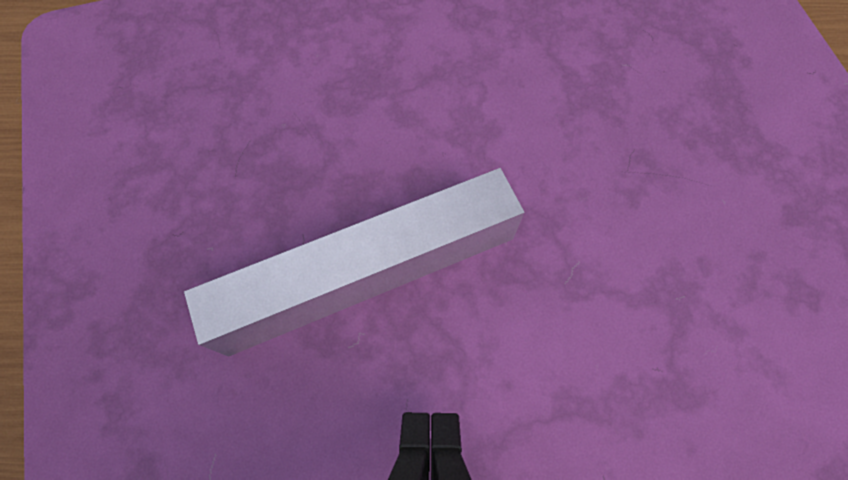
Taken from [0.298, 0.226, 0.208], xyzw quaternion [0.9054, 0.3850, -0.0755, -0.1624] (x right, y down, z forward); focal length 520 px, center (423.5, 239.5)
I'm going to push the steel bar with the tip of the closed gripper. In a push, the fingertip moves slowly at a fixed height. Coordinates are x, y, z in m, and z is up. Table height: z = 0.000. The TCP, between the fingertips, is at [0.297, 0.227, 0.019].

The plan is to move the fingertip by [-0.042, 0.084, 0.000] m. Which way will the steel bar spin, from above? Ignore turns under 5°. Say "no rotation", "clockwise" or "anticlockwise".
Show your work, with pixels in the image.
The push goes from [430, 432] to [510, 196].
In the image, it goes mostly up.
The center of mass is at [363, 263]. Projected to the push's height, it's at [361, 259].
The push's line passes right of the center of mass.
Pushing up, right of the center of mass, turns it counterclockwise.
Answer: anticlockwise
